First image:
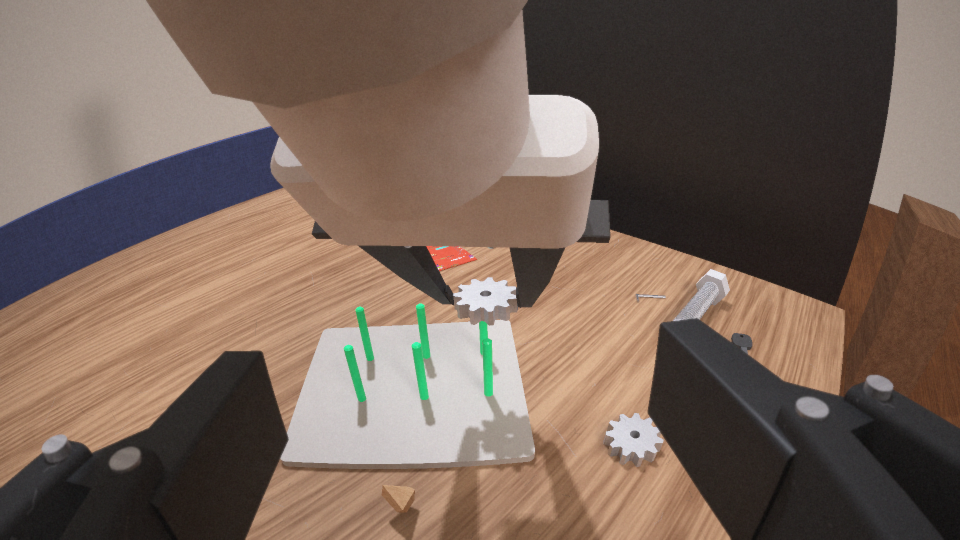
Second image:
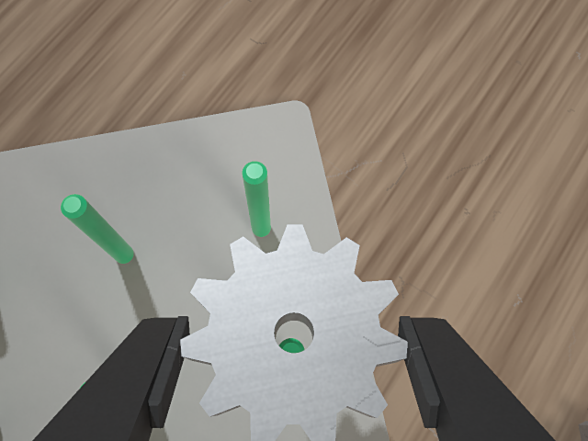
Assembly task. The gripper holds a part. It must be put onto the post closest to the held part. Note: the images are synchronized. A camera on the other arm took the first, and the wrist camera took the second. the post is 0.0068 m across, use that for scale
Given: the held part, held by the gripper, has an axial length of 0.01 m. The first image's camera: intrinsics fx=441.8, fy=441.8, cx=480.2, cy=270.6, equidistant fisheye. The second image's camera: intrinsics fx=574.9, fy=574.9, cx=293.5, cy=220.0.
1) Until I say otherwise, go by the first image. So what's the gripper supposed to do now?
It's lined up and straight, so guide it straight on.
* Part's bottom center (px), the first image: (486, 307)
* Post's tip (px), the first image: (487, 340)
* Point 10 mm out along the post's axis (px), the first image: (486, 328)
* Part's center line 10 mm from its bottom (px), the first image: (485, 294)
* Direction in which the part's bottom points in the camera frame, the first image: [0.05, 0.87, 0.48]
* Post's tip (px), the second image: (291, 351)
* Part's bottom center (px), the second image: (294, 338)
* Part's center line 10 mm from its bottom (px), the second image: (294, 332)
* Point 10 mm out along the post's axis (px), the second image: (291, 347)
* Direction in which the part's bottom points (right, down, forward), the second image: [0.00, 0.31, 0.95]
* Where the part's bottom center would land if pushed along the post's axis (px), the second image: (291, 351)
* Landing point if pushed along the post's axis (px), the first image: (487, 339)
